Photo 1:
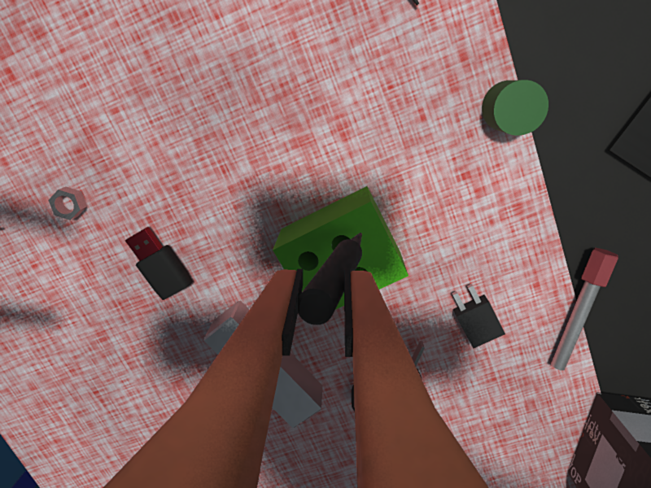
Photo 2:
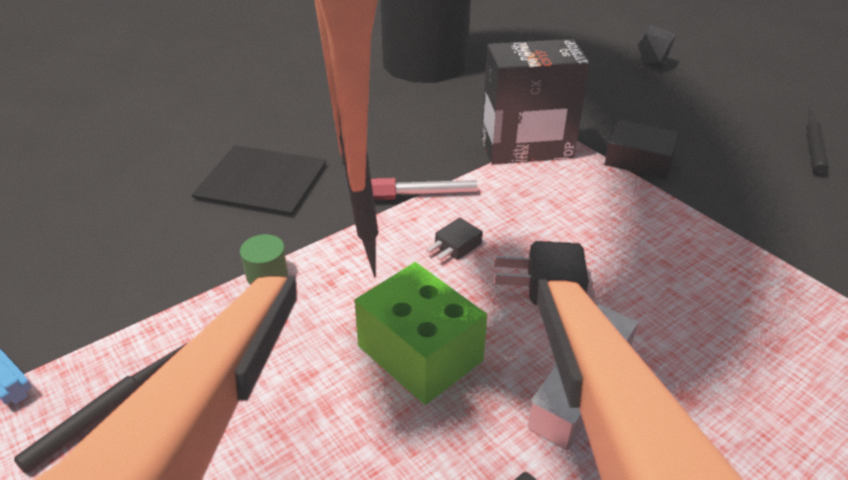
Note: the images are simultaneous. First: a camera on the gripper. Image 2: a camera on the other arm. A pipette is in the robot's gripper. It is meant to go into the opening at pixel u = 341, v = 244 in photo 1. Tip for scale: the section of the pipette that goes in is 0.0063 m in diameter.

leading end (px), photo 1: (360, 234)
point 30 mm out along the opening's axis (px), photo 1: (341, 272)
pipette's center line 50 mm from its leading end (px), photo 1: (337, 271)
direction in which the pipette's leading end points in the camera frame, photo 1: [0.19, -0.22, 0.96]
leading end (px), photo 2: (375, 276)
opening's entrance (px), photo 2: (401, 309)
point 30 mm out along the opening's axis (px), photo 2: (400, 256)
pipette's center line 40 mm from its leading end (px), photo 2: (364, 213)
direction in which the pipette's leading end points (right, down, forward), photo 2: [0.04, 0.63, 0.78]
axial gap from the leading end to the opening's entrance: 15.2 mm
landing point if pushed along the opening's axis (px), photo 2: (376, 302)
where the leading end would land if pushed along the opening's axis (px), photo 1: (359, 222)

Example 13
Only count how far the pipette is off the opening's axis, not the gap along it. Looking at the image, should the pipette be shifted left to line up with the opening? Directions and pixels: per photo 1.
Yes

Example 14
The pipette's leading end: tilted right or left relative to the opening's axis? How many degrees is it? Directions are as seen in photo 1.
right, 9°

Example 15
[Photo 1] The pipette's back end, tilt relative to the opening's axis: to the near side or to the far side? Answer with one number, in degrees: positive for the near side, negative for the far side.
6

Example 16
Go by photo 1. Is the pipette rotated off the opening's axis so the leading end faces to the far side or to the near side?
far side

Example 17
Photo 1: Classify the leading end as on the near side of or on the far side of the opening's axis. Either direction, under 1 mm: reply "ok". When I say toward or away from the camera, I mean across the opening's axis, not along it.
near side
